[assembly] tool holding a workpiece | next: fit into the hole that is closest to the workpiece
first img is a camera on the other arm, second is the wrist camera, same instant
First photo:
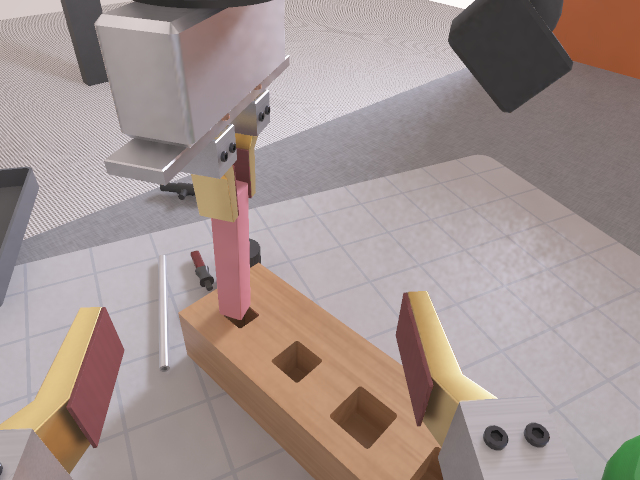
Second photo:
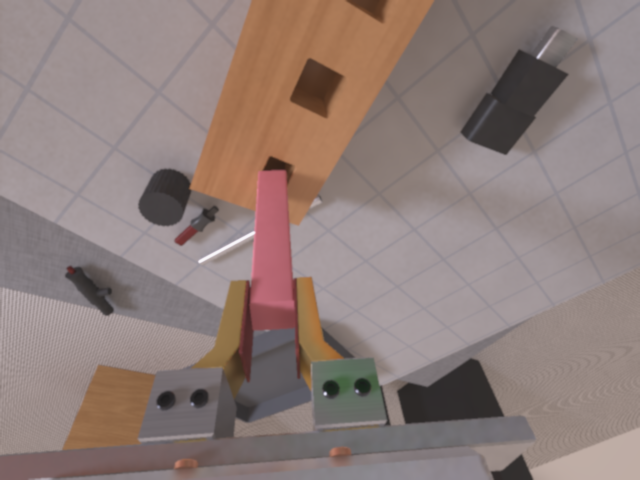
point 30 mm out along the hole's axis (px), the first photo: (238, 279)
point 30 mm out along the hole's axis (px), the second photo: (277, 206)
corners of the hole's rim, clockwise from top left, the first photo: (224, 315), (243, 302), (258, 315), (239, 328)

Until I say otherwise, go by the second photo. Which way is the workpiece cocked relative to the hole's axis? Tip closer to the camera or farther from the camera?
farther

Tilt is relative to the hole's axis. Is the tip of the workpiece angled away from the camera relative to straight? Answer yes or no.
yes

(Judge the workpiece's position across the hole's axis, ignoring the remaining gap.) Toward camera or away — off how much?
5.7 mm away from the camera.
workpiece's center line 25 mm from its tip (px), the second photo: (272, 208)
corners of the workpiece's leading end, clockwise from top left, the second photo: (258, 170), (286, 170), (286, 194), (260, 194)

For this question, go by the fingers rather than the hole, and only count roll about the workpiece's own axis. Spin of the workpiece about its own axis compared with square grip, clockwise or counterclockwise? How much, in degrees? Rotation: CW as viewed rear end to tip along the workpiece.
2° clockwise
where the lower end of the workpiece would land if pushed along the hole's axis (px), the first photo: (235, 309)
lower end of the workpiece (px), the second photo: (272, 182)
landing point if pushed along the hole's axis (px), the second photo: (272, 181)
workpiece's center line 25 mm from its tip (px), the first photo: (233, 280)

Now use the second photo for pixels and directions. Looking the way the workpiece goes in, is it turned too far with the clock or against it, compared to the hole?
Against it

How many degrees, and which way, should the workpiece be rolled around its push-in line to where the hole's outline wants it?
25° clockwise.
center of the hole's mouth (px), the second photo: (277, 172)
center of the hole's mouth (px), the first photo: (241, 315)
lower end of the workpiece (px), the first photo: (235, 308)
